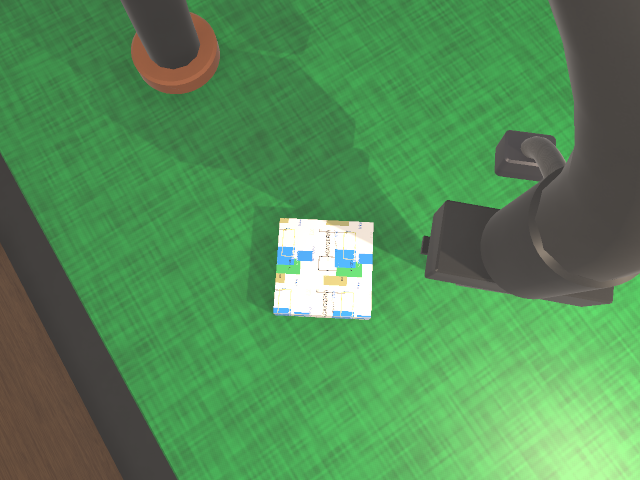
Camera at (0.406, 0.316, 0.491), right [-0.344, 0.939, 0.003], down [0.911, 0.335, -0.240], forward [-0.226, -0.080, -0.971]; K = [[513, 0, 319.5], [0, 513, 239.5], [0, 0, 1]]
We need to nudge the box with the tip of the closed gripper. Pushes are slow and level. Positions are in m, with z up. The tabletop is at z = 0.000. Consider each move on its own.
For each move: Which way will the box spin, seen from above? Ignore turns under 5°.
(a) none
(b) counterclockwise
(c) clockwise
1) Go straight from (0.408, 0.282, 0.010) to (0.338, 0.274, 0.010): c
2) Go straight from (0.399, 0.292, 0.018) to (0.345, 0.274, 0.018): c
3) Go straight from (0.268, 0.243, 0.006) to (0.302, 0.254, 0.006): b
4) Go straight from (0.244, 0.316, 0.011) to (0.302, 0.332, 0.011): c
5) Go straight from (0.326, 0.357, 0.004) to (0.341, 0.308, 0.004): c
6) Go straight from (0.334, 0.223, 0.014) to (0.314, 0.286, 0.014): c
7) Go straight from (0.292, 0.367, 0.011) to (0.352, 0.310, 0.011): c
